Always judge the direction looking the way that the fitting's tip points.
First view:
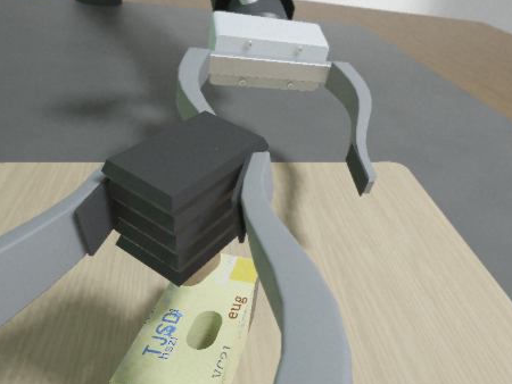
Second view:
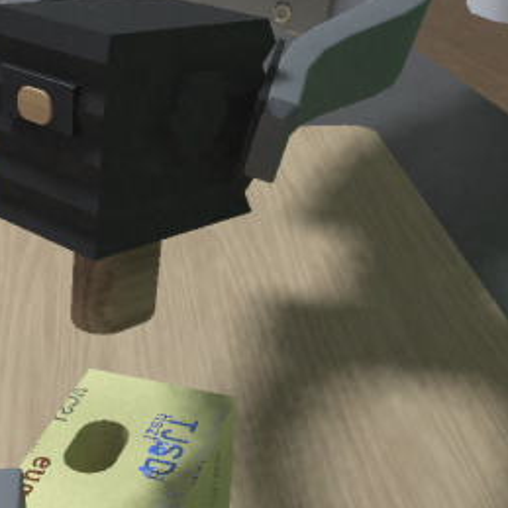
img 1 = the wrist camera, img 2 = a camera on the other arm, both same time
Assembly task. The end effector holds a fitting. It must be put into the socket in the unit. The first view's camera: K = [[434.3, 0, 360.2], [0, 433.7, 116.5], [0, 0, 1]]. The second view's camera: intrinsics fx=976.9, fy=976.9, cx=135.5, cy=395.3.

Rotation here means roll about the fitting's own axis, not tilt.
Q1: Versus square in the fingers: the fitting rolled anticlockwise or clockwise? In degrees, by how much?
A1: clockwise, 33.1°
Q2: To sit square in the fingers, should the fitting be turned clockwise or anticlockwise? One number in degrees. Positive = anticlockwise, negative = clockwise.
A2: 33.1
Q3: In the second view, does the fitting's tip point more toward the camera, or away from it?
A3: away
